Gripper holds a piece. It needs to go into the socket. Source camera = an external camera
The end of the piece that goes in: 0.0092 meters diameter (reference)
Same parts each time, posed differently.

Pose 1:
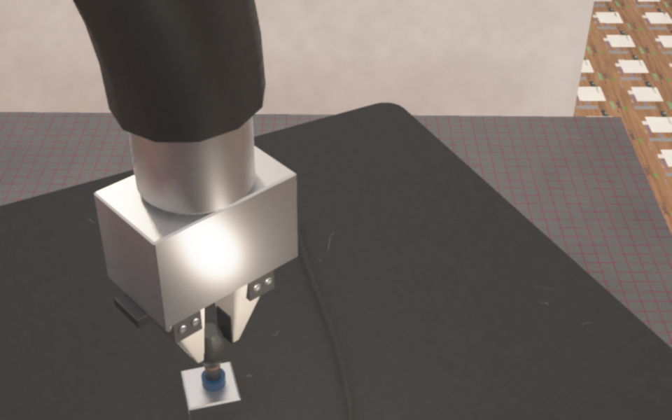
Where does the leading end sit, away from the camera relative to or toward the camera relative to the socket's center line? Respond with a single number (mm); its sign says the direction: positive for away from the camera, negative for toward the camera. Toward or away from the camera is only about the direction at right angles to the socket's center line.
0.0
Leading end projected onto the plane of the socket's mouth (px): (213, 375)
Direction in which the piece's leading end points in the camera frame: [-0.01, 0.80, 0.60]
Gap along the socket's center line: 0.2 mm

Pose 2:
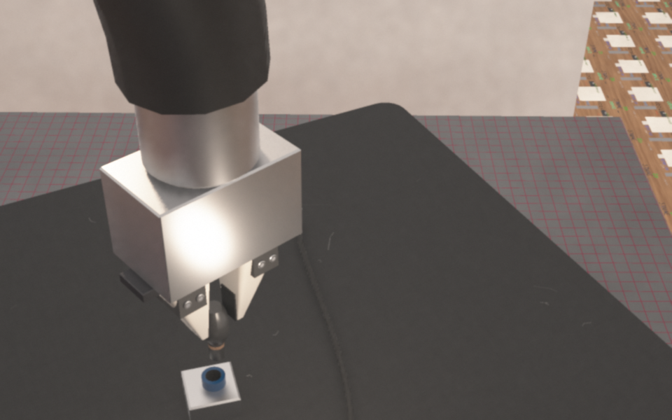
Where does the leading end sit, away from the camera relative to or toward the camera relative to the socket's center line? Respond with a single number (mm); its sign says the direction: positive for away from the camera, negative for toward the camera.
+6.9
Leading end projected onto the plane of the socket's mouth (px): (218, 366)
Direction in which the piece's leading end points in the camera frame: [-0.01, 0.85, 0.53]
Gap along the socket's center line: 8.5 mm

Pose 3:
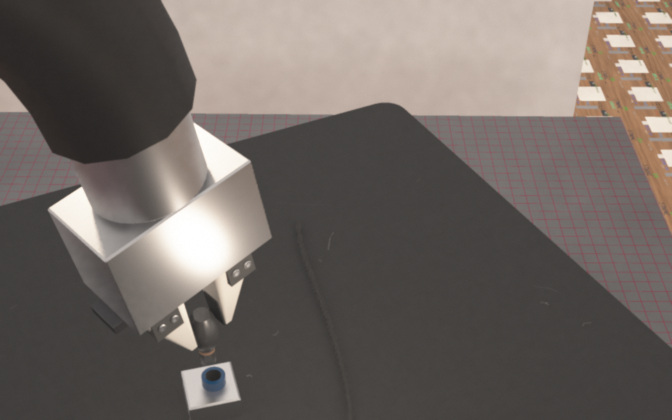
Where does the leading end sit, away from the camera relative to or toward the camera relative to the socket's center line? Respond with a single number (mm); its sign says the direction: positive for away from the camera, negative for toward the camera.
+3.1
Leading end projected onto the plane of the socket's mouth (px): (209, 371)
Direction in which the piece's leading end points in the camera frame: [0.03, 0.80, 0.59]
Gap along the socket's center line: 9.6 mm

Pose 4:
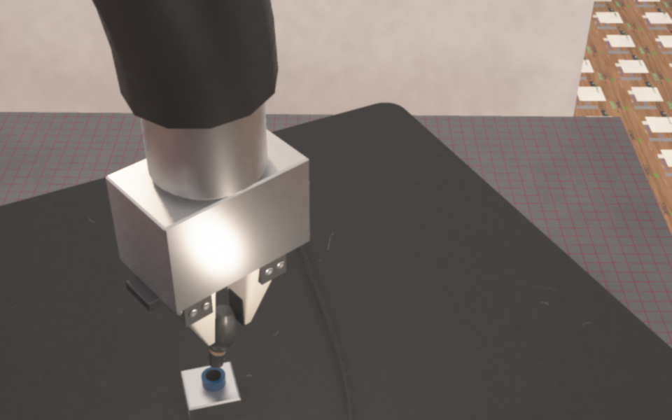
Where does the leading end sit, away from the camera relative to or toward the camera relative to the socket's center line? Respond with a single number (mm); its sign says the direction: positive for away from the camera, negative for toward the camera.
+0.8
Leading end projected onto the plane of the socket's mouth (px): (216, 373)
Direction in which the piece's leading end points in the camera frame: [-0.19, 0.89, 0.41]
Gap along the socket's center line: 8.7 mm

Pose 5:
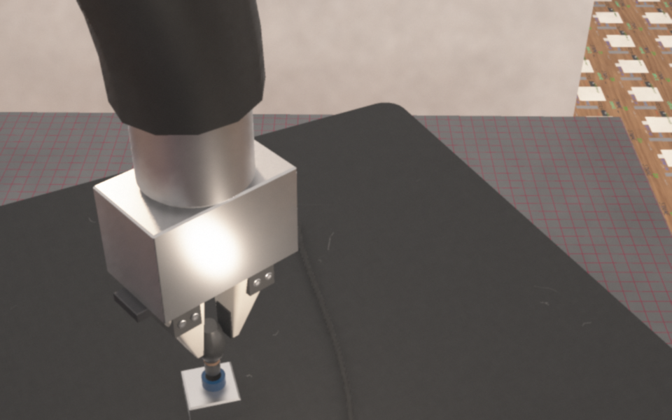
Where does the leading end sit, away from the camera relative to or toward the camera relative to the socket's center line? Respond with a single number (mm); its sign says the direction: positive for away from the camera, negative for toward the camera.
0.0
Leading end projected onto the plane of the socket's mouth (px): (213, 375)
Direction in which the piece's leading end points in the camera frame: [-0.01, 0.80, 0.60]
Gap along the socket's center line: 3.9 mm

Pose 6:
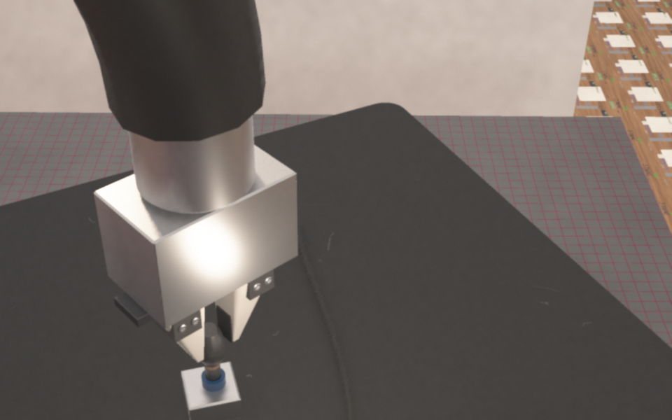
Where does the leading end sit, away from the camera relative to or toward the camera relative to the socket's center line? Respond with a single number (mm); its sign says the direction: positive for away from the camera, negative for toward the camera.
0.0
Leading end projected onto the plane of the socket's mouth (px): (213, 375)
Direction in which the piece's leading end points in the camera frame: [-0.01, 0.80, 0.60]
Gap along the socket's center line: 0.7 mm

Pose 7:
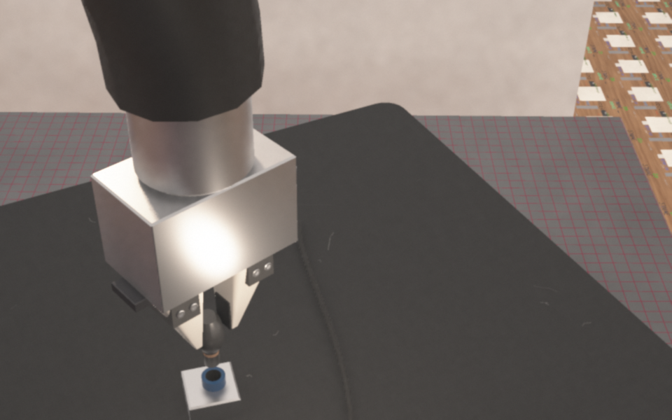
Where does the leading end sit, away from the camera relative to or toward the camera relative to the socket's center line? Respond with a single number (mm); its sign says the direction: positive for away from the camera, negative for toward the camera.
0.0
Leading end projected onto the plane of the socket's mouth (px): (213, 375)
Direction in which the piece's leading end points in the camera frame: [-0.01, 0.80, 0.60]
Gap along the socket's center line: 10.9 mm

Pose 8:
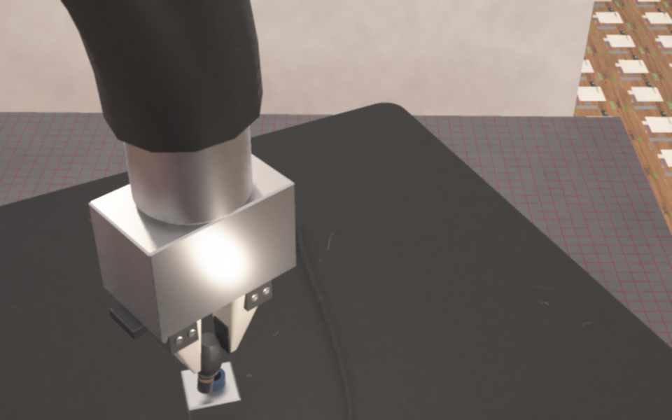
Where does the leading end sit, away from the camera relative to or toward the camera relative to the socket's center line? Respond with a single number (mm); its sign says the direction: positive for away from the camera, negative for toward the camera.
-10.4
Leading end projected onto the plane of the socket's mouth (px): (205, 389)
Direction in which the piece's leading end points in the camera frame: [-0.12, 0.85, 0.51]
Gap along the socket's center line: 0.8 mm
